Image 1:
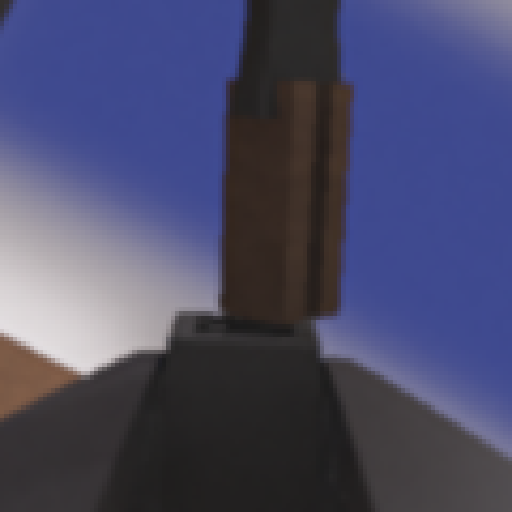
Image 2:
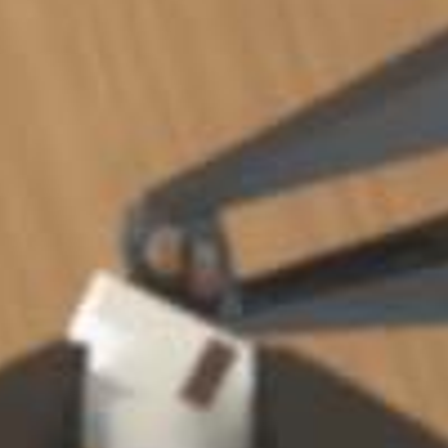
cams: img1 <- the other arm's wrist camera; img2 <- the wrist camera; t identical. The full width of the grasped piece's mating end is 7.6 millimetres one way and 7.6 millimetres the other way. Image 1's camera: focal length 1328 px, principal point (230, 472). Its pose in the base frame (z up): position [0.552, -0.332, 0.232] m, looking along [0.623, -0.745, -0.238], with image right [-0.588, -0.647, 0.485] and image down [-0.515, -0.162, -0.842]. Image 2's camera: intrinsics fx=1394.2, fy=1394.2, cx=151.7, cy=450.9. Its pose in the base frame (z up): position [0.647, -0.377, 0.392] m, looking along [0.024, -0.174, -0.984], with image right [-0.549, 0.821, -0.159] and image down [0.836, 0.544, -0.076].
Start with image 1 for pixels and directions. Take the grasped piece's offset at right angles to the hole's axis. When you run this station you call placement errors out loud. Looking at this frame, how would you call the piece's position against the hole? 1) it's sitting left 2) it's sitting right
2

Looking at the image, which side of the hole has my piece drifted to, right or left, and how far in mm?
Right, 3.0 mm

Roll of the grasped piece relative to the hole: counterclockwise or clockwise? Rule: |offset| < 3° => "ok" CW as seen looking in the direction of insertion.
Clockwise

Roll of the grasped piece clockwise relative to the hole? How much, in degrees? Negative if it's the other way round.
42

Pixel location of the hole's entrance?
(244, 325)

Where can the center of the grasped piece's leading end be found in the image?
(279, 314)

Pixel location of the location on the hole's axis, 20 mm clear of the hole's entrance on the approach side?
(254, 89)

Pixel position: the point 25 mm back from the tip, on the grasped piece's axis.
(293, 14)

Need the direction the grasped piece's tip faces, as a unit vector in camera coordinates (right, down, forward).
[-0.04, 0.96, 0.29]

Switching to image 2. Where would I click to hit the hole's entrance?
(181, 279)

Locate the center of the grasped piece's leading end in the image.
(174, 260)

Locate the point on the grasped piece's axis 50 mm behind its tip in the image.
(171, 385)

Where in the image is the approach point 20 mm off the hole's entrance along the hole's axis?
(181, 322)

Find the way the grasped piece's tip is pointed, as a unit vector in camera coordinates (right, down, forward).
[0.02, -0.36, 0.93]

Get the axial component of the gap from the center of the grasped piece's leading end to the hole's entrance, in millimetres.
1.1 mm

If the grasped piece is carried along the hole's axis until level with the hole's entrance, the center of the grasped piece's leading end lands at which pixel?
(174, 258)

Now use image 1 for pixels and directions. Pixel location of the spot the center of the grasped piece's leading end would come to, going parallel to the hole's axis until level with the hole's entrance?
(278, 326)
